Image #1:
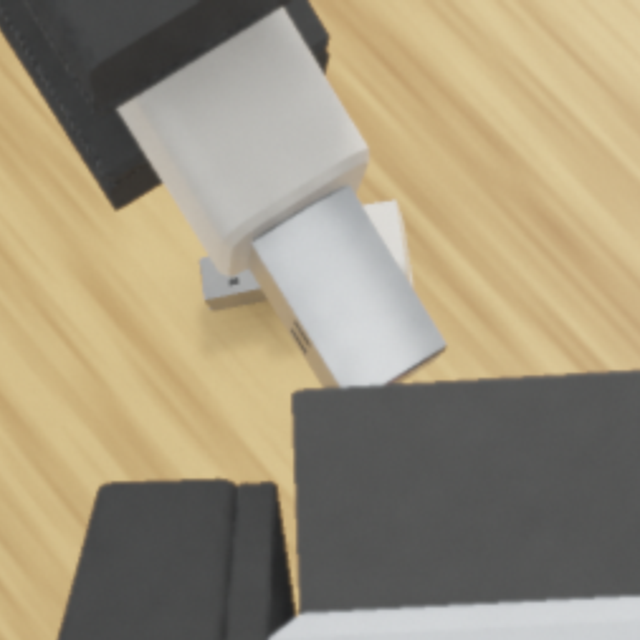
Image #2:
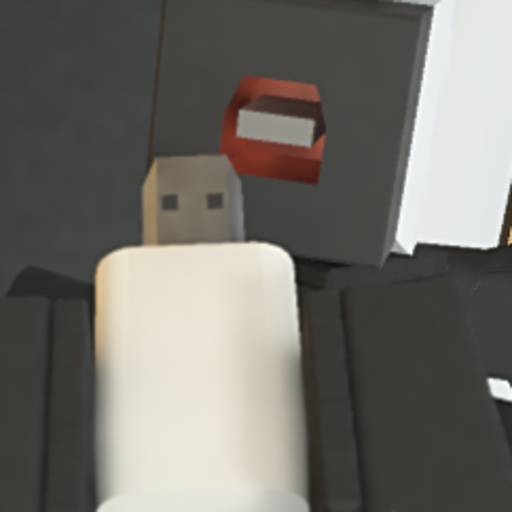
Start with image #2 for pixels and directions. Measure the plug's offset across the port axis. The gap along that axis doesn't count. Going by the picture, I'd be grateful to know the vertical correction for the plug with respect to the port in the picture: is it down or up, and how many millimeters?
Up, 4.2 mm

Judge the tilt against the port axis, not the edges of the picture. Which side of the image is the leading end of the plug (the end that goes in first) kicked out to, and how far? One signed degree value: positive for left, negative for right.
12.5°

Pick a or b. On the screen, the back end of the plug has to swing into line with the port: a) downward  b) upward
b

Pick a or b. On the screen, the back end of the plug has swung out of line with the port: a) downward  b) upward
a

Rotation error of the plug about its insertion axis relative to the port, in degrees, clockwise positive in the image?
-4.8

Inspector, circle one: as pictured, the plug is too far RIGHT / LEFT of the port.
Left

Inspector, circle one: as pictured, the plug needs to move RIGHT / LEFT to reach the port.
Right
